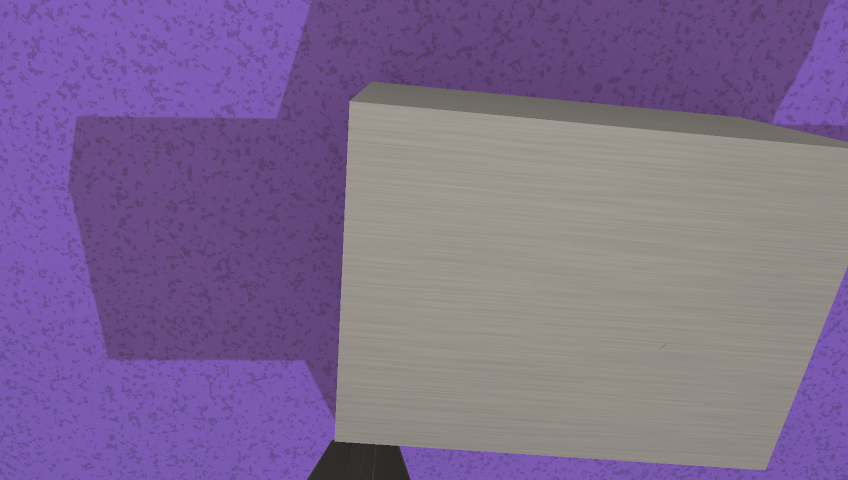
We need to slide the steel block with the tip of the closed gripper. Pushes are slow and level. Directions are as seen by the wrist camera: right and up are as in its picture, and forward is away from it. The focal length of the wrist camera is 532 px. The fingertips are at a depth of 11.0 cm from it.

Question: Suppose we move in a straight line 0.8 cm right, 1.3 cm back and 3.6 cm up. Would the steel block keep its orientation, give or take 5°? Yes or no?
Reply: No

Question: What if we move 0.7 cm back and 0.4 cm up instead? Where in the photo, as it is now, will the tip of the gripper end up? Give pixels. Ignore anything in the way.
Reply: (361, 446)

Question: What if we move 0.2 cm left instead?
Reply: (356, 450)
